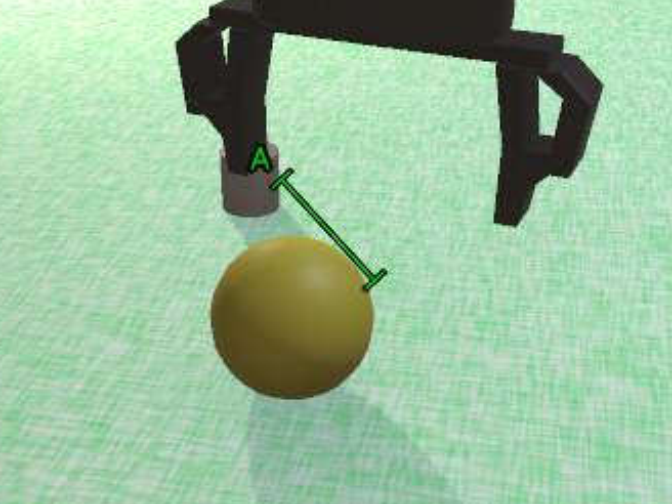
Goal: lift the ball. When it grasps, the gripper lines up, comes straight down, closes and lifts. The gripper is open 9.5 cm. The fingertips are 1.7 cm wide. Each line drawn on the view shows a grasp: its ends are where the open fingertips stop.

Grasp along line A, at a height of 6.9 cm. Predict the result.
The fingers miss it, and close on air.
